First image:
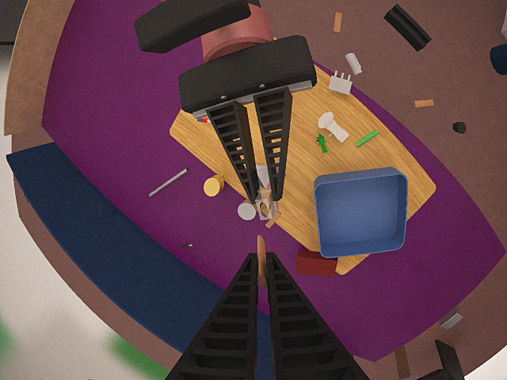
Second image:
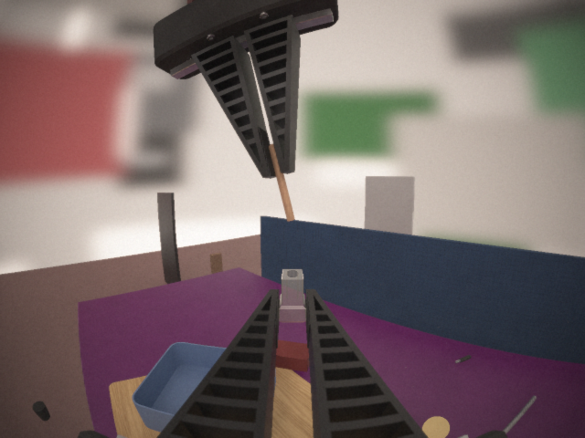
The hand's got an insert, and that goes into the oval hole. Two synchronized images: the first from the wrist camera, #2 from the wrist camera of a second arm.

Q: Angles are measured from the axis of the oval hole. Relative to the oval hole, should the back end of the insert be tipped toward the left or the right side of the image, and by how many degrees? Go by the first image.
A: Toward the left side, 12 degrees
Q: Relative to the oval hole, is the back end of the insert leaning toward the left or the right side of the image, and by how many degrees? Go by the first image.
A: Toward the right side, 12 degrees
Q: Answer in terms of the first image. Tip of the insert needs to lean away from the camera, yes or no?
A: No
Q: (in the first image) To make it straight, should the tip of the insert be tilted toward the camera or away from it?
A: The tip should be tilted 8° toward the camera.
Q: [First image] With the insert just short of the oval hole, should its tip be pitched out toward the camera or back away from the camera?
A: Out toward the camera
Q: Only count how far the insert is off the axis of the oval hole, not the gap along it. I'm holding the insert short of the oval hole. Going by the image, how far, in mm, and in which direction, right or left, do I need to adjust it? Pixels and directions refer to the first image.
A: 7.3 mm, left
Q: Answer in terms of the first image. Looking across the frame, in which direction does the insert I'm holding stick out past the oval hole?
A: To the right.
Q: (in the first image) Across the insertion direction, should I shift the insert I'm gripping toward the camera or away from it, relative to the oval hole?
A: I should shift it toward the camera.
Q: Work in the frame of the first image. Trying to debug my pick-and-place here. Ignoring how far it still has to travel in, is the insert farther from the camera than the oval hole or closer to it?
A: Farther
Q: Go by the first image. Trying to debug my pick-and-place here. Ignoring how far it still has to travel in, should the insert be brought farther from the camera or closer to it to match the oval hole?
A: Closer
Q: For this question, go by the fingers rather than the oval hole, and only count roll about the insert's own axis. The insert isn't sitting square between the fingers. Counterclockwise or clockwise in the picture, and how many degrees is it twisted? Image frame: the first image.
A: Counterclockwise, 15°
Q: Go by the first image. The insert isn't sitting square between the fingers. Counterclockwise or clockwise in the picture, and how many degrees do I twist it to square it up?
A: Clockwise, 15°
